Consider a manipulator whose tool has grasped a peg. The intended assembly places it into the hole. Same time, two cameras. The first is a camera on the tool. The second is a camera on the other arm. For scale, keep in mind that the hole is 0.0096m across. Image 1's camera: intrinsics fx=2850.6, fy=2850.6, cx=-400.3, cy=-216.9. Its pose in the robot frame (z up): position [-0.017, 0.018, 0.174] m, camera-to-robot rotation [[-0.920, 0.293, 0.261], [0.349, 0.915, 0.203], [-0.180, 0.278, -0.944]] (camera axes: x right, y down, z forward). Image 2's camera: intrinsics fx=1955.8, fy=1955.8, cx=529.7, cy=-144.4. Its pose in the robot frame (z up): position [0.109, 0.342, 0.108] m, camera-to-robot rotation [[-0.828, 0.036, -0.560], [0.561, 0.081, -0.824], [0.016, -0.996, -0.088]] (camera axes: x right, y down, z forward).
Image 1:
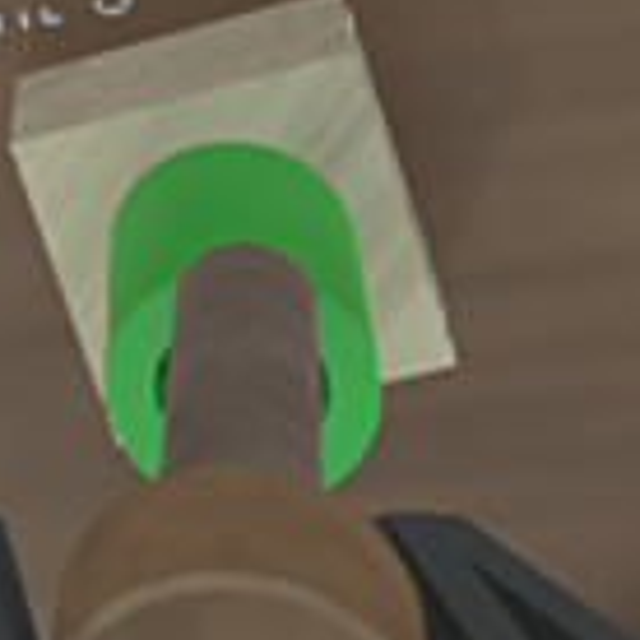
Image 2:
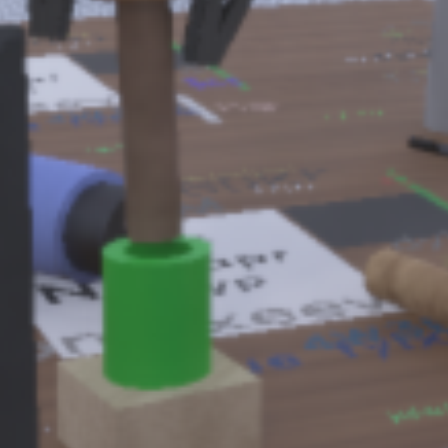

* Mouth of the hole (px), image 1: (241, 390)
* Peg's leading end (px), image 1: (244, 308)
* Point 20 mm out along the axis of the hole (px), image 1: (255, 587)
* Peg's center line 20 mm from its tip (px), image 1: (241, 474)
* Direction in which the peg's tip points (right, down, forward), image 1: [0.22, -0.23, 0.95]
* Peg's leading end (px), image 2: (154, 235)
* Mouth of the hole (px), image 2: (157, 249)
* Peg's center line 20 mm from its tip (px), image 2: (147, 95)
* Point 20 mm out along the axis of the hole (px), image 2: (157, 107)
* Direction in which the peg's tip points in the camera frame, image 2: [0.04, 1.00, 0.05]
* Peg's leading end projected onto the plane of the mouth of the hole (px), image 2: (154, 238)
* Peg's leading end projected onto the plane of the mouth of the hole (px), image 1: (244, 304)

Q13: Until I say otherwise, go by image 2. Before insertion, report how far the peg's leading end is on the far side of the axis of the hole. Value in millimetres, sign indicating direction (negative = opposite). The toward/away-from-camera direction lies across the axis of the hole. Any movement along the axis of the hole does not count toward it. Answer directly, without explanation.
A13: 5.2

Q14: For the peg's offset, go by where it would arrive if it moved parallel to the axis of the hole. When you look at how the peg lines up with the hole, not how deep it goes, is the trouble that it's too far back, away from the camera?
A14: Yes

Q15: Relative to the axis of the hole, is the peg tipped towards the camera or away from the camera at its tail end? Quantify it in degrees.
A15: 3 degrees away

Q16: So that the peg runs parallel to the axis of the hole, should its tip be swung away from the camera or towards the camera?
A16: Away

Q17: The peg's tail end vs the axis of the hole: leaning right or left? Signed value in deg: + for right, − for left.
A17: -3

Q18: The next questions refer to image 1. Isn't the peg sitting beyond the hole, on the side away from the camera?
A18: No

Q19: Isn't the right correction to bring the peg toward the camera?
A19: No
